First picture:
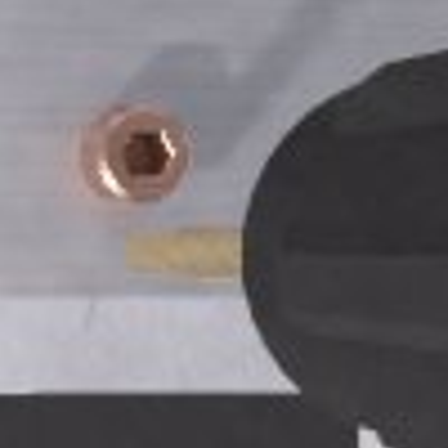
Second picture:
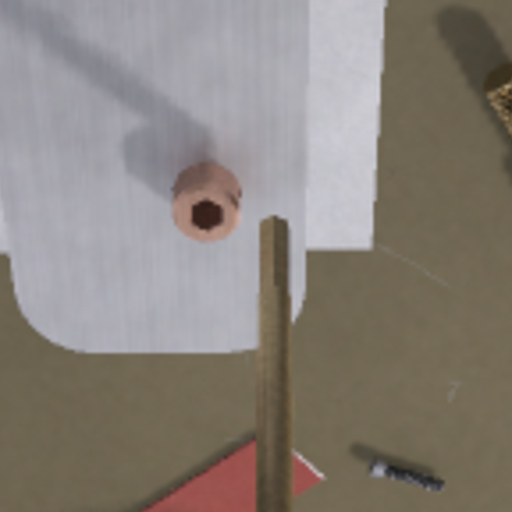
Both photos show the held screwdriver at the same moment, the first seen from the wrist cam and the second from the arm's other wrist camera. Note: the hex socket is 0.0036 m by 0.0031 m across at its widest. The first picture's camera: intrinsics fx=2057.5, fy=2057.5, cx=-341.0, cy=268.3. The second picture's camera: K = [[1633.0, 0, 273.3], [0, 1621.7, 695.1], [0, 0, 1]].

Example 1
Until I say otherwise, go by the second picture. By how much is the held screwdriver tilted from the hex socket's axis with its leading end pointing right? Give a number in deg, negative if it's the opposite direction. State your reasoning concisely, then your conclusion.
Leading end at (274, 226)
30 mm back along its center line: (274, 460)
If it were straight, that would be at (279, 435)
The difference has a component of 4.8 px left
At about 11.75 px/mm, that's 4.8 / 11.75 = 0.4 mm
Its back end leans asin(0.4 / 30) = 1° that way, so its leading end points right
Answer: 1
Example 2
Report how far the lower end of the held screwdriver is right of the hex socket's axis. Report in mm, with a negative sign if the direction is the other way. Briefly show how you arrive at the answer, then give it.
Leading end at (274, 226), hex socket at (206, 215)
Gap along the axis ≈ 1.2 mm
Pushed straight in, it lands at (274, 219)
Its miss has a component of 67.7 px right
Scale that way ≈ 10.39 px/mm
Offset = 67.7 / 10.39 = 6.5 mm
Answer: 6.5
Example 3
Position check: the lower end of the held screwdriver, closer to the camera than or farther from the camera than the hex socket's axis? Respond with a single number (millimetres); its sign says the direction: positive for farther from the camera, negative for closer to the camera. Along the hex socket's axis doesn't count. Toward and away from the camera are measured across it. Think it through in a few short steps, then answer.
The second picture: leading end at (274, 226), hex socket at (206, 215)
The first picture: leading end at (145, 252), hex socket at (147, 154)
Let g be the gap along the axis, d the offset away from the second picture's camera, and s the offset to the right in the second picture
s ≈ 6.5 mm
In the second picture it looks 0.8 mm out along the axis: 0.56 g + 0.82 d - 0.03 s = 0.8
In the first picture it looks -0.5 mm out along the axis: 0.37 g - 0.93 d - 0.09 s = -0.5
Solving: g = 1.2 mm, d = 0.4 mm
Answer: 0.4
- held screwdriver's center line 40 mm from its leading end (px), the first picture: (384, 254)
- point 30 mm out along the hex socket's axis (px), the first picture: (362, 138)
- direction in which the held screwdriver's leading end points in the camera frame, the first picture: [-0.05, -0.01, 1.00]
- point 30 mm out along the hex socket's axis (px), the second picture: (202, 423)
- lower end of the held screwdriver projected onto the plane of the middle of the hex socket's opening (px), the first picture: (138, 251)
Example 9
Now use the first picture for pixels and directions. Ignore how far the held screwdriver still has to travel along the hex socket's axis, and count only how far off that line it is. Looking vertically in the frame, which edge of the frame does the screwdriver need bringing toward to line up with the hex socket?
The top edge
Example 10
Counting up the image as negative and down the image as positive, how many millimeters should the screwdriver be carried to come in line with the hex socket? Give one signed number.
-6.5 mm
